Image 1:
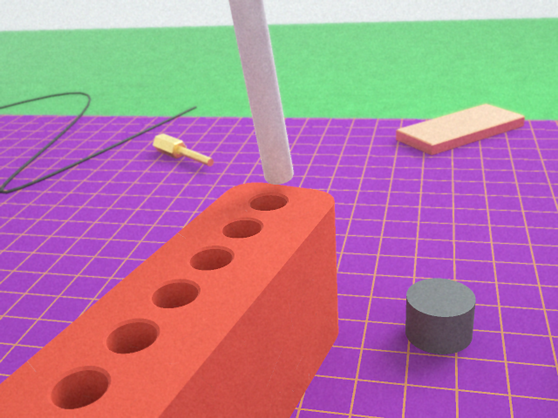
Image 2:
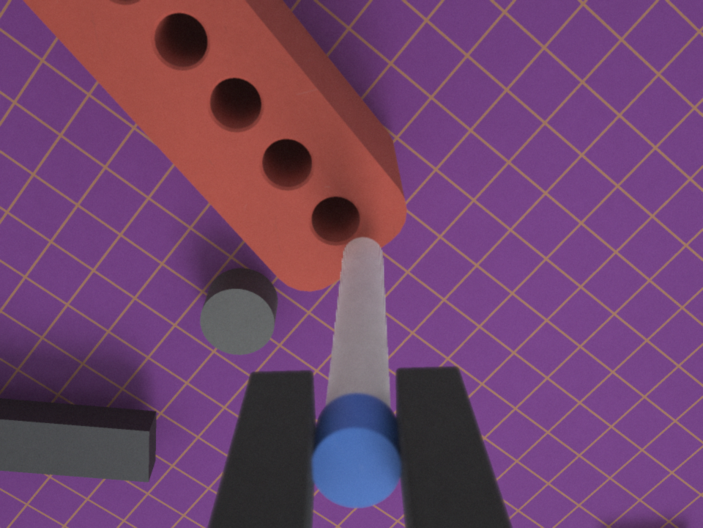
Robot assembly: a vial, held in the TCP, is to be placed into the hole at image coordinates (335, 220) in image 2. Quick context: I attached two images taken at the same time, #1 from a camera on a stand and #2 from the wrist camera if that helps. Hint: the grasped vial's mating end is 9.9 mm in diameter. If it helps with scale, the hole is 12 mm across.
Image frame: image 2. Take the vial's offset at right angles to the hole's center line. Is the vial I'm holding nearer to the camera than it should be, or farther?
It's farther than it should be.
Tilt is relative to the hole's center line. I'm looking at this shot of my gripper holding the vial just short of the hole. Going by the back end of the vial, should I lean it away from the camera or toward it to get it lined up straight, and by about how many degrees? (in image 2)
Away from the camera, 7°
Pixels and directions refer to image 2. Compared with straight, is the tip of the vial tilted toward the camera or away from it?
The tip is tilted 7° away from the camera.
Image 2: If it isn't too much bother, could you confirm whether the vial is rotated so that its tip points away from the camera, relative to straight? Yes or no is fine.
Yes
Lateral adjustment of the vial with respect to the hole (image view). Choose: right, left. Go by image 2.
Left
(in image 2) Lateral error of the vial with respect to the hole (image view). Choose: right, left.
Right
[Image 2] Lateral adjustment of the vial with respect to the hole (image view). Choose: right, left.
Left
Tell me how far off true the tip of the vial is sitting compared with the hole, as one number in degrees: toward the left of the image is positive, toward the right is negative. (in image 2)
-2°
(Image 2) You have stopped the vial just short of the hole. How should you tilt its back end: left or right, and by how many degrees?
Right, 2°
